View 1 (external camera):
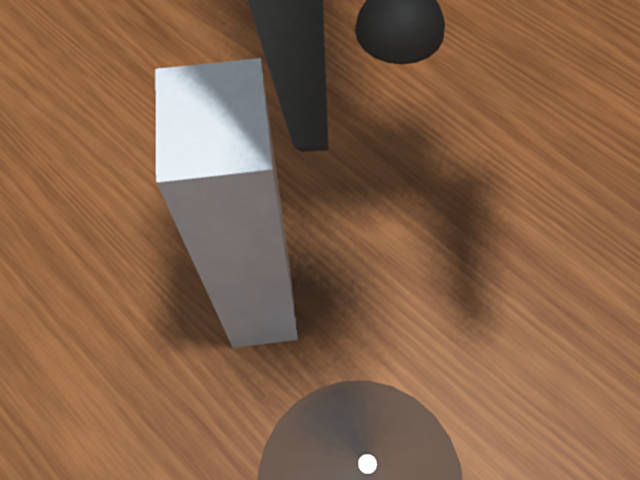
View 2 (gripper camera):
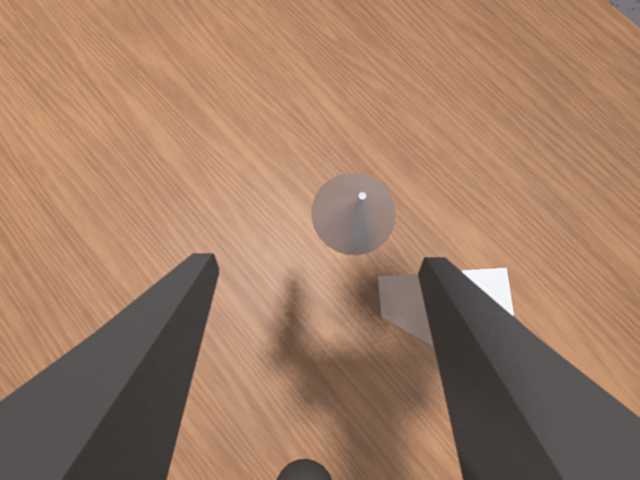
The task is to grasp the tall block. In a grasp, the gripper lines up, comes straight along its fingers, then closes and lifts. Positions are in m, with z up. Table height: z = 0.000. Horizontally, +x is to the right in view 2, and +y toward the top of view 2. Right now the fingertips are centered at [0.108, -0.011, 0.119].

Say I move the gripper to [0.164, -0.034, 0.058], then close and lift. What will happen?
It's held firmly, and lifts cleanly.

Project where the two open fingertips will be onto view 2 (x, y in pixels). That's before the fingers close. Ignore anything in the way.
[359, 311] and [484, 313]

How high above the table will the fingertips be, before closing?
0.058 m

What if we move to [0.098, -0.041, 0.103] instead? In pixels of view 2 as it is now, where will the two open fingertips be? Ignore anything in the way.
[203, 343] and [383, 346]

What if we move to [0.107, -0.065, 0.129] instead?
[188, 460] and [438, 463]
